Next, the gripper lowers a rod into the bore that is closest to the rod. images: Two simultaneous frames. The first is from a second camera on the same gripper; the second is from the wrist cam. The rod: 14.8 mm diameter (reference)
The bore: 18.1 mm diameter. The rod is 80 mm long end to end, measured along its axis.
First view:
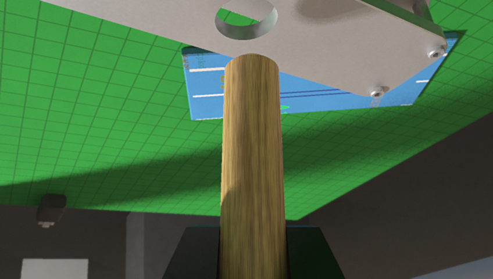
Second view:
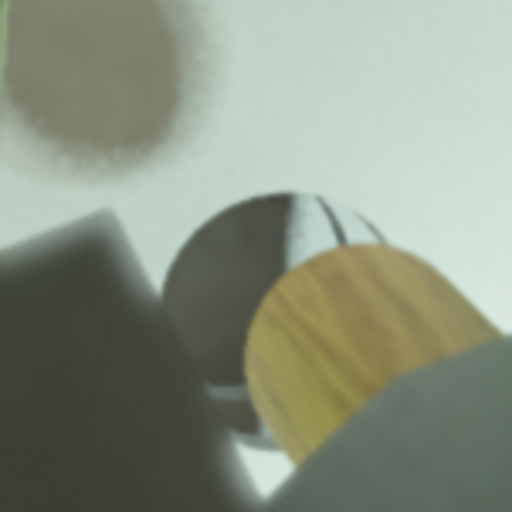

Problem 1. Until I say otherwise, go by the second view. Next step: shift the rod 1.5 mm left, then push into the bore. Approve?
No. Swing the rod's tail end 6° toward the top of the picture, pivoting on its tip. Then make that move, and push it straight in.
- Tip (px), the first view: (251, 65)
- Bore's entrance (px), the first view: (246, 19)
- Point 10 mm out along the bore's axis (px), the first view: (249, 47)
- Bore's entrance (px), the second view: (287, 324)
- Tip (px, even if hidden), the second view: (354, 349)
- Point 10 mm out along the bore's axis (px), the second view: (316, 348)
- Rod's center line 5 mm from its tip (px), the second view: (372, 371)
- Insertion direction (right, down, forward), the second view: [-0.30, -0.28, 0.91]
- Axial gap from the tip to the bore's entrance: 15.0 mm
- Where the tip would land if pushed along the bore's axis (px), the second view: (308, 313)
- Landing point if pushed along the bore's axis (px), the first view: (246, 23)
